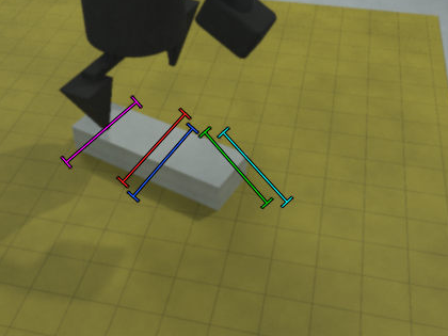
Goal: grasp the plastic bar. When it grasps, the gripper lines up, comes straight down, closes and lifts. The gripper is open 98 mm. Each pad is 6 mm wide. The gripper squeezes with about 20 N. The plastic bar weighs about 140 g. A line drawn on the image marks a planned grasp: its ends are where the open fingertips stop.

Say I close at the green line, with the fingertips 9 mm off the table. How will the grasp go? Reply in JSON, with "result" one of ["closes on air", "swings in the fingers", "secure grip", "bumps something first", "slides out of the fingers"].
{"result": "slides out of the fingers"}
